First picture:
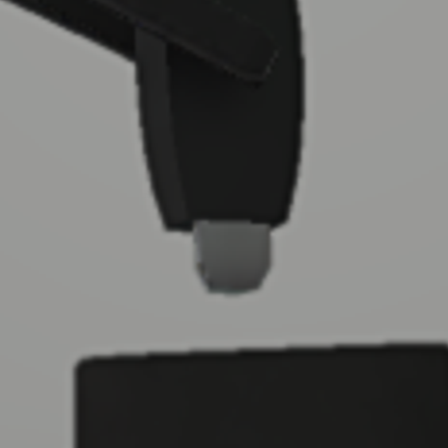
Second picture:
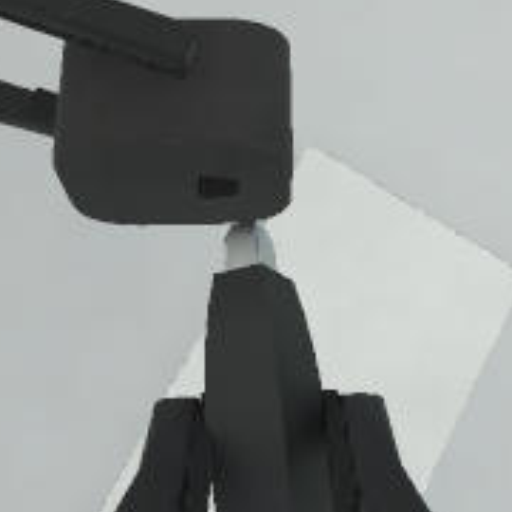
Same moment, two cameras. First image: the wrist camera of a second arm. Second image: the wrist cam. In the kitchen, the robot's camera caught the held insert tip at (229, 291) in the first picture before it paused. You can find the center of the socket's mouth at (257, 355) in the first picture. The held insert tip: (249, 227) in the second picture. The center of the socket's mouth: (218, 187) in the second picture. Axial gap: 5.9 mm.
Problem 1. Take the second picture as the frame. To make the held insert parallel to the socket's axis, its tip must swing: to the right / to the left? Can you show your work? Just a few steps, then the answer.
Tip at (249, 227)
30 mm back along its center line: (277, 502)
If it were straight, that would be at (249, 504)
The difference has a component of 27.6 px to the right
At about 9.32 px/mm, that's 27.6 / 9.32 = 3.0 mm
Its rear end leans asin(3.0 / 30) = 6° that way, so its tip points to the left
Answer: right
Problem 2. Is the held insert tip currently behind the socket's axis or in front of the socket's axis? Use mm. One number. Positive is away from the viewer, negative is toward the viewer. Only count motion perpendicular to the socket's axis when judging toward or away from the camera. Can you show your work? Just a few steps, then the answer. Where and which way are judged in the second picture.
The second picture: tip at (249, 227), socket at (218, 187)
The first picture: tip at (229, 291), socket at (257, 355)
Let g be the gap along the axis, d the offset away from the second picture's camera, and s the offset to the right in the second picture
s ≈ 3.9 mm
In the second picture it looks 4.8 mm out along the axis: 0.95 g + 0.32 d = 4.8
In the first picture it looks -2.5 mm across the axis (right is positive): 1.0 d - 0.01 s = -2.5
Solving: g = 5.9 mm, d = -2.5 mm
Answer: -2.5
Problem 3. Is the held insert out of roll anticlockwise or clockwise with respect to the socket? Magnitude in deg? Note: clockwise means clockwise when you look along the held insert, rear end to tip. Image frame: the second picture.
anticlockwise, 22 degrees
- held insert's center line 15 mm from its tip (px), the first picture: (222, 135)
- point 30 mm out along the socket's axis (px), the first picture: (245, 30)
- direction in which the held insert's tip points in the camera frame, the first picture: [0.05, 0.89, -0.44]
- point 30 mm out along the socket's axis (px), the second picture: (215, 447)
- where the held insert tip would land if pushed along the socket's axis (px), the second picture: (249, 180)
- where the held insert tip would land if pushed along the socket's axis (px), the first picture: (231, 357)
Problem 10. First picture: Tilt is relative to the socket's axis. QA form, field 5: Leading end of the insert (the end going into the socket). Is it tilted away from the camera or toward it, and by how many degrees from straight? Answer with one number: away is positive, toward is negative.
-6°
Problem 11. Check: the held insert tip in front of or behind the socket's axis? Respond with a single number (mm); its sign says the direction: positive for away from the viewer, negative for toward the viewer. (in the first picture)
+3.8
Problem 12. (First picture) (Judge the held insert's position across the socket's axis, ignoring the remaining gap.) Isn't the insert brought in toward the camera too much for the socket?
No
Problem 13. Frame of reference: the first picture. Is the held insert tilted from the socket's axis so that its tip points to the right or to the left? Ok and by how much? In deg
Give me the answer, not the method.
right, 1 degree
